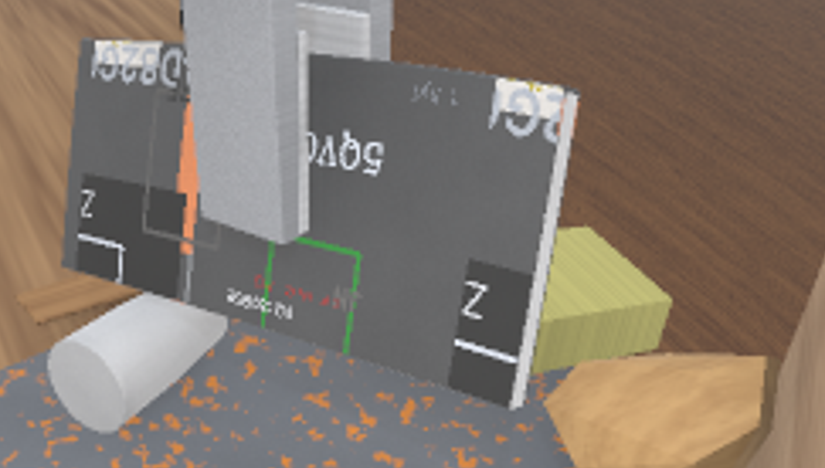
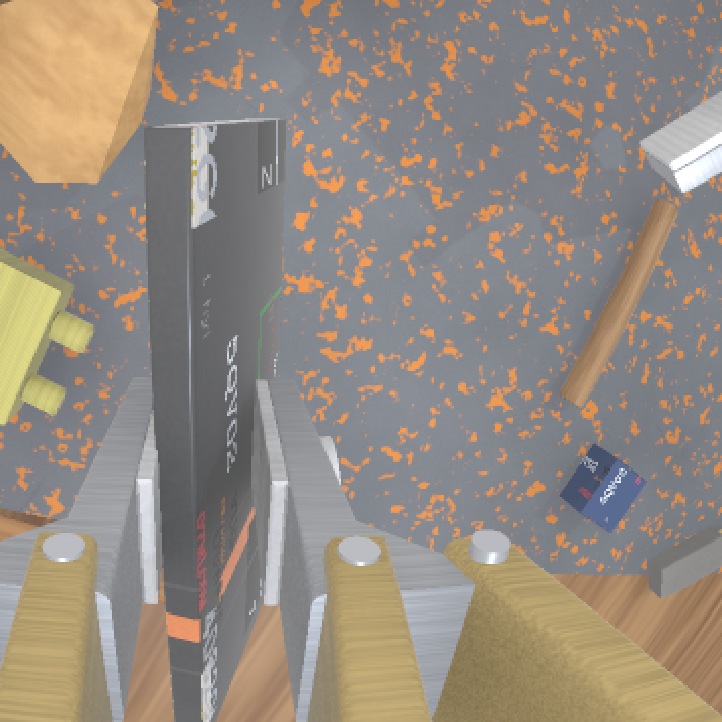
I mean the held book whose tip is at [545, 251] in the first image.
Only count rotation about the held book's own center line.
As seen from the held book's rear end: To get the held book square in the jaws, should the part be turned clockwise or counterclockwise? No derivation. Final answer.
clockwise
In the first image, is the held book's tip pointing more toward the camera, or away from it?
toward
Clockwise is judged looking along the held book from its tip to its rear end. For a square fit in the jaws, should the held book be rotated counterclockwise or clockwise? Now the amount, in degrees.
counterclockwise, 18 degrees
